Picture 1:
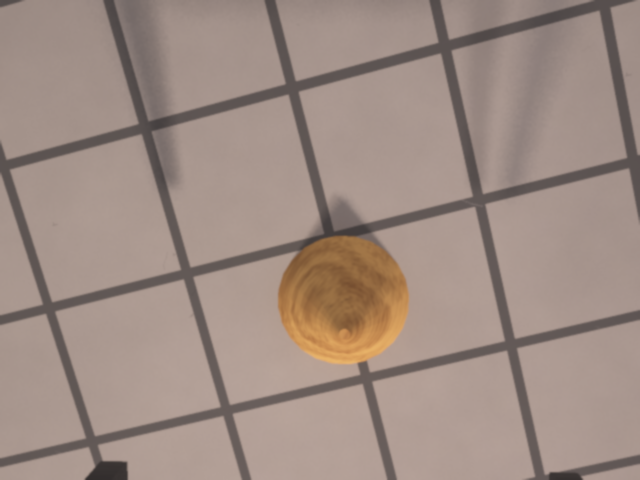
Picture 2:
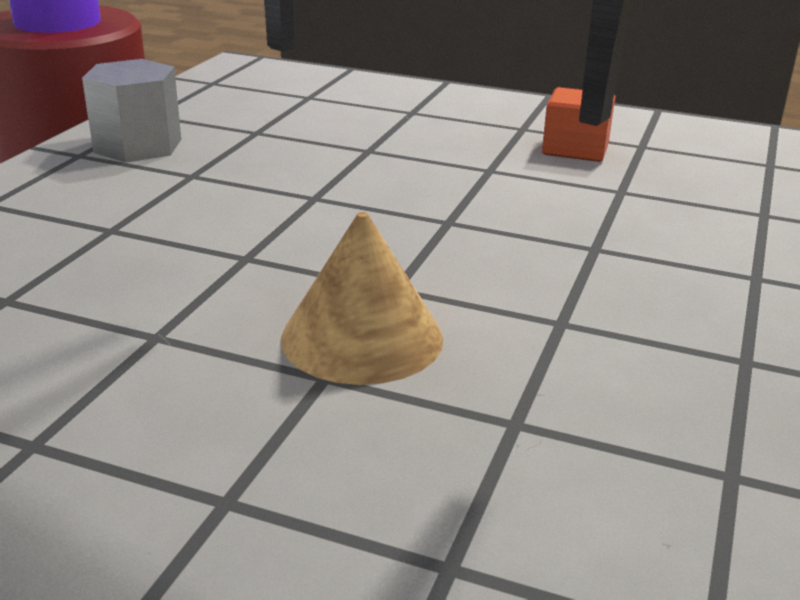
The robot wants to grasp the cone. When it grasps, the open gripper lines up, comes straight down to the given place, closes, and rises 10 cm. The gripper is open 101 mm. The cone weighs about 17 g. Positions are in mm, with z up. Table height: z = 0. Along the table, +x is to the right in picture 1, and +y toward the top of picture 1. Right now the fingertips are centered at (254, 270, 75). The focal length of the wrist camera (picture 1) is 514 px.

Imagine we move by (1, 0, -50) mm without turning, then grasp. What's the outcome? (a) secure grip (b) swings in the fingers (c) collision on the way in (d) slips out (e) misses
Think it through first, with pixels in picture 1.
Open fingertips: (190, 387) and (490, 393)
Their height above the table: 24 mm
Way in: clear.
Between the pads: nothing. They close 11 mm to the side of it.
Answer: e
